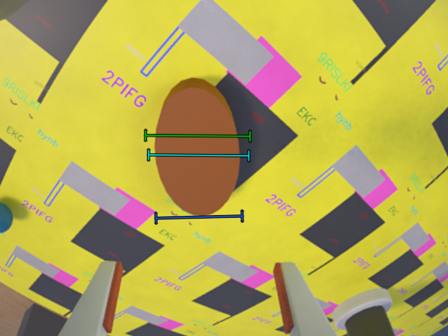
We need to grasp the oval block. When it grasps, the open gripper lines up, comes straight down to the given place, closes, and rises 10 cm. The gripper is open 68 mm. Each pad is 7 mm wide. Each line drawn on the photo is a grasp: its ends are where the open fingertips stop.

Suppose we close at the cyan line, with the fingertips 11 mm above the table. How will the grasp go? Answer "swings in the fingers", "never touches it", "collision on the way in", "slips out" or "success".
success
